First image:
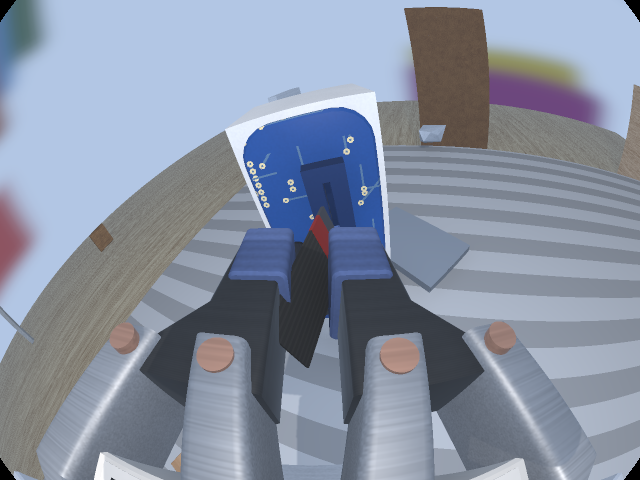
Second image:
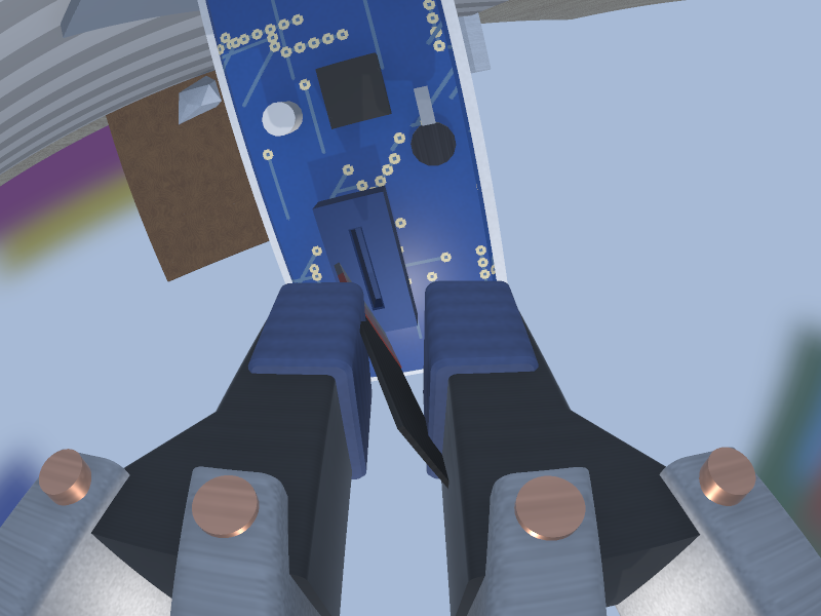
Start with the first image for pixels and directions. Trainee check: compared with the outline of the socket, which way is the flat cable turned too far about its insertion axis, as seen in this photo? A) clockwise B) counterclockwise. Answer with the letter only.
B
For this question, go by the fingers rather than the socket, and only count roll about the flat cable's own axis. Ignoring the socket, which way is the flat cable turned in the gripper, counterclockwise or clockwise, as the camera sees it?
It's turned counterclockwise in the gripper.
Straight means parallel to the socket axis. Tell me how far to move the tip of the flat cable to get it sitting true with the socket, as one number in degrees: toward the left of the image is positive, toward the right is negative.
17.4°
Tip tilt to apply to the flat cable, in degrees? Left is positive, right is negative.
+17.4°
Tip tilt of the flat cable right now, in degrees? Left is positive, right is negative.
-17.4°
